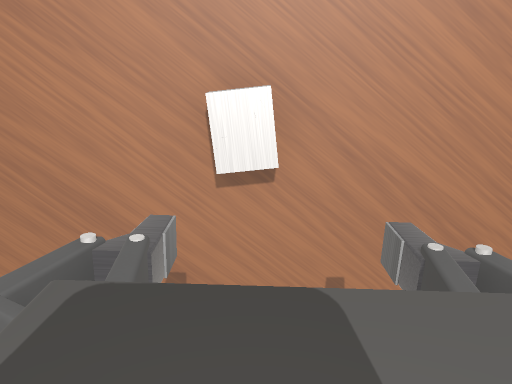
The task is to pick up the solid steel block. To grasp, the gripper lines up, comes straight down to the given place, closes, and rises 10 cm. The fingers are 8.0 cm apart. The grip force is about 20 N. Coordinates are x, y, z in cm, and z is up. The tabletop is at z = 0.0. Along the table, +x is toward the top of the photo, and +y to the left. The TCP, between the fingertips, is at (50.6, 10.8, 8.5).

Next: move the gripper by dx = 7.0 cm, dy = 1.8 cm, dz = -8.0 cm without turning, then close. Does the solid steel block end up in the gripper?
No.

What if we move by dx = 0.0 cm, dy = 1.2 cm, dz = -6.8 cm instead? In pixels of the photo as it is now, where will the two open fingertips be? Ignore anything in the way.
(178, 187) and (323, 191)

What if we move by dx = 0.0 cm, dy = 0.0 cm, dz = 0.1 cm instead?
(175, 237) and (383, 243)

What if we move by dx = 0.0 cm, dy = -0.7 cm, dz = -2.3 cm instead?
(203, 215) and (383, 220)

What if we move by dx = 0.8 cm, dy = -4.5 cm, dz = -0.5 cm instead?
(292, 211) and (495, 217)

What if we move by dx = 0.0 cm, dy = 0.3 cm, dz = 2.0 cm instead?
(154, 259) and (390, 266)

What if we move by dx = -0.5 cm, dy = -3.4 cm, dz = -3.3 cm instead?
(263, 218) and (433, 223)

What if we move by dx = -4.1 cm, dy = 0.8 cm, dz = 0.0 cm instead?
(163, 326) and (354, 332)

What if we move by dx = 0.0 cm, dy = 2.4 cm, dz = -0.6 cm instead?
(121, 229) and (319, 235)
